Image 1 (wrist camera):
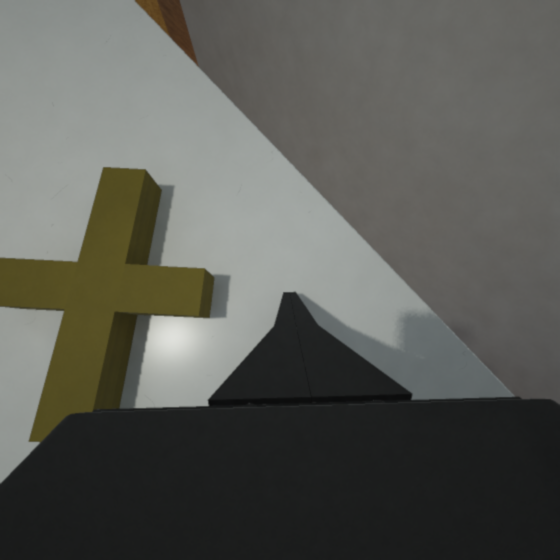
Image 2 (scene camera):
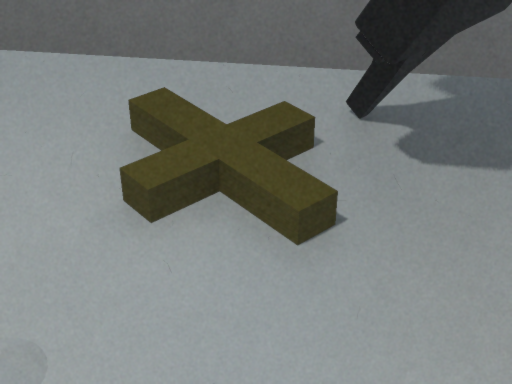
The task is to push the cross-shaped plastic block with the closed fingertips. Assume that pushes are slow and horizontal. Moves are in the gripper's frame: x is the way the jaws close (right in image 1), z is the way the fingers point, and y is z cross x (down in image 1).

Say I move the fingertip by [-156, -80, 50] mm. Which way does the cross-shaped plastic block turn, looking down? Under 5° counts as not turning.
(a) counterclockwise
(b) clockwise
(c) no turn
a

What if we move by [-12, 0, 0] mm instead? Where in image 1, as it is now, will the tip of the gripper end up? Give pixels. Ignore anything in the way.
[272, 302]

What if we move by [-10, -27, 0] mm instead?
[275, 264]

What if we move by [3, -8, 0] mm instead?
[294, 291]
